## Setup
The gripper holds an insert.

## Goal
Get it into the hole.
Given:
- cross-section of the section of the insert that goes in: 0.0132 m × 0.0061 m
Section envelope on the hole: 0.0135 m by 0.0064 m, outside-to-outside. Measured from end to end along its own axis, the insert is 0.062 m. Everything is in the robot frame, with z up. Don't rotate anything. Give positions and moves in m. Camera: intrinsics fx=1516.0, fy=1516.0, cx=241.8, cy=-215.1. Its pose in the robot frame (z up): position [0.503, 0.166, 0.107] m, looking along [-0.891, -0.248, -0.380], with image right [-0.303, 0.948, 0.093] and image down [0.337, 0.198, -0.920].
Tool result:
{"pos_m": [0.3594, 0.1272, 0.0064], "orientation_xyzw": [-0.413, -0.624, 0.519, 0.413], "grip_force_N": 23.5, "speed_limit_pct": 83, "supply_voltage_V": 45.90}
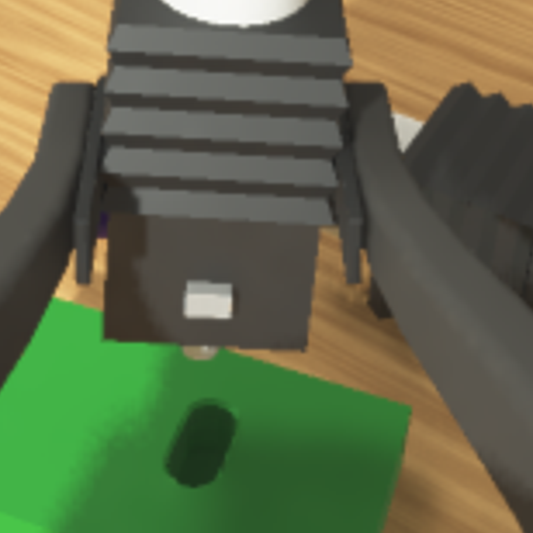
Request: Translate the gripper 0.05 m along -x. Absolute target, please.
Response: [0.3094, 0.1272, 0.0064]
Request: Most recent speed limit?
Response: 83%
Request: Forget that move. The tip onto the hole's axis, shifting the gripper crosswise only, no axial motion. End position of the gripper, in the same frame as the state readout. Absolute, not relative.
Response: [0.3589, 0.1289, 0.0064]
